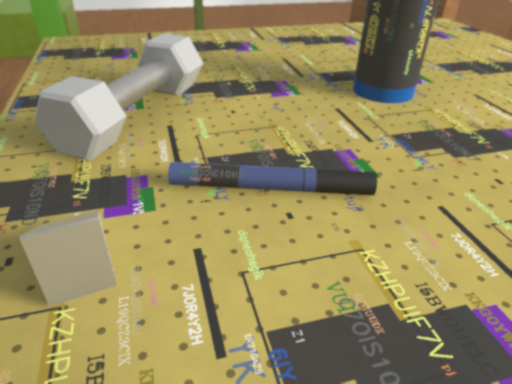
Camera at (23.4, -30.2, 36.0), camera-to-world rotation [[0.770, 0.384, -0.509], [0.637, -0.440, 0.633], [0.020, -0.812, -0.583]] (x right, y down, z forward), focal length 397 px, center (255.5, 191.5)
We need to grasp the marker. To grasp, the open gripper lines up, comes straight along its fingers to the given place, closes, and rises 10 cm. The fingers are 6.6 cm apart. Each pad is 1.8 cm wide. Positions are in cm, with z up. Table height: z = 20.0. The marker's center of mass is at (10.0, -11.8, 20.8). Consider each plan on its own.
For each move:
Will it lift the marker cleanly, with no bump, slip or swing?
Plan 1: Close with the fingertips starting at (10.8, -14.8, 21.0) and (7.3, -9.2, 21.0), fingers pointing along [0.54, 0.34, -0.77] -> Yes.
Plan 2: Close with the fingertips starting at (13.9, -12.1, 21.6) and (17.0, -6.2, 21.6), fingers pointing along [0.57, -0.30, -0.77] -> No.
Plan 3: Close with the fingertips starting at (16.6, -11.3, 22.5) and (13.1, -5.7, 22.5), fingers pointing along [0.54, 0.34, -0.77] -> No.
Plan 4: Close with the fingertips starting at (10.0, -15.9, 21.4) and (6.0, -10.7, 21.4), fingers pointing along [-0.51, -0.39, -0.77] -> Yes.
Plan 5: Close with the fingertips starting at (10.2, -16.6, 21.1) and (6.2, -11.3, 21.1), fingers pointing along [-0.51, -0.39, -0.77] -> Yes.
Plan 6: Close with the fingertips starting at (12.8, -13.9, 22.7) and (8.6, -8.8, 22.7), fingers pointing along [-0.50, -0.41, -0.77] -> No.
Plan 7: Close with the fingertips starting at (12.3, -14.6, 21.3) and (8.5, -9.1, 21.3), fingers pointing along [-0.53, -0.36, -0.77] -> Yes.
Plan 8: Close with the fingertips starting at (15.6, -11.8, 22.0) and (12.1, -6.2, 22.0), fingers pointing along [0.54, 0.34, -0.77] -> No.
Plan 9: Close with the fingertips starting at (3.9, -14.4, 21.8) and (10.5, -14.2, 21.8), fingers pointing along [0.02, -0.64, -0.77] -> No.
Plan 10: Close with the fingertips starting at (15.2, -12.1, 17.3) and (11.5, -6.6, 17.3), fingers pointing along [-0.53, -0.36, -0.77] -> No.
